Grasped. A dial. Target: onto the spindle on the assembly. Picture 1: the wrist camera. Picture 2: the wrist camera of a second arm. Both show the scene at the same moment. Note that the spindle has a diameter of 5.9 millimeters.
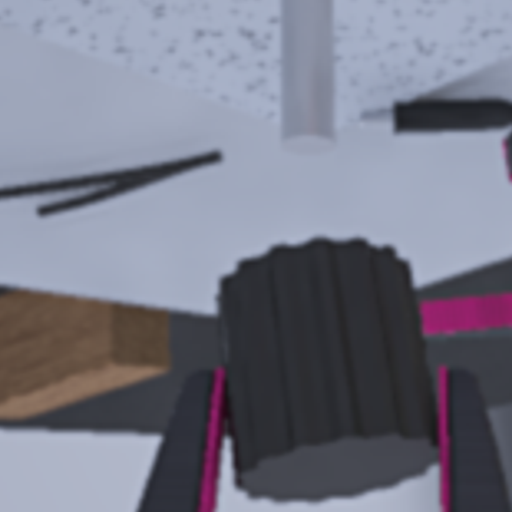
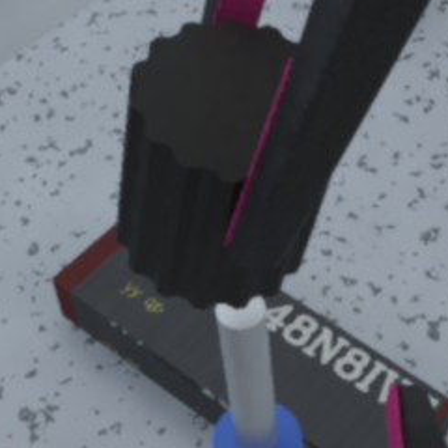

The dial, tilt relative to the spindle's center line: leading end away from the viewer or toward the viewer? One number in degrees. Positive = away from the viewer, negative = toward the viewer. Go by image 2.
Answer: 7
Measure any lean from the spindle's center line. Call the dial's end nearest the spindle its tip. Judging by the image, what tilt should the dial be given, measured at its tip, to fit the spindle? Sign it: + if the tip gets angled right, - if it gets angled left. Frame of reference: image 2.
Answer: 13°
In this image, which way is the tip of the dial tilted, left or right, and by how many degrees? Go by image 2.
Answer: Left, 13 degrees
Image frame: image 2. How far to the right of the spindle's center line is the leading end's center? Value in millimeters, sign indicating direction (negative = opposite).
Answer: -2
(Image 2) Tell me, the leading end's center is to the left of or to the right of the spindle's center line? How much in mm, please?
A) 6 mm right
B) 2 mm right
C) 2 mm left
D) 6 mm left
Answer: C
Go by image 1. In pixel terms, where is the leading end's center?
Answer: (314, 284)
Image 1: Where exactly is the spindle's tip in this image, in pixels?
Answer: (308, 145)
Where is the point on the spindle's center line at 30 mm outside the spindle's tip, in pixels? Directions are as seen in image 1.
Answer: (311, 426)
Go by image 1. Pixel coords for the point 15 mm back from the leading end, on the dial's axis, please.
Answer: (333, 417)
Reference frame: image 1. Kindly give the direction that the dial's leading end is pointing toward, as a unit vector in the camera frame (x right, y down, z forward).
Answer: [-0.18, -0.89, 0.42]
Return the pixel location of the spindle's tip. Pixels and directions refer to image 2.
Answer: (240, 309)
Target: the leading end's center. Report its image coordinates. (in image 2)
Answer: (211, 230)
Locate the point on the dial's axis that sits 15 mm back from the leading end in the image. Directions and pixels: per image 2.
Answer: (231, 137)
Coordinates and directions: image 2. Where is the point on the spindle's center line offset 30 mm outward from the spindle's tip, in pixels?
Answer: (216, 117)
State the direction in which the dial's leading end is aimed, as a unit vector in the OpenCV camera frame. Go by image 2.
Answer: [-0.16, 0.54, 0.82]
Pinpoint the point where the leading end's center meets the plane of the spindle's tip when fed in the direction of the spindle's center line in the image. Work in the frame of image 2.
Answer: (223, 314)
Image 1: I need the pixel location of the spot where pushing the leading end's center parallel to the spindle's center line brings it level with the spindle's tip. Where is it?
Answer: (313, 152)
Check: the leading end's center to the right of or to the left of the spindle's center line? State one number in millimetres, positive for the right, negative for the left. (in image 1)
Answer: 1
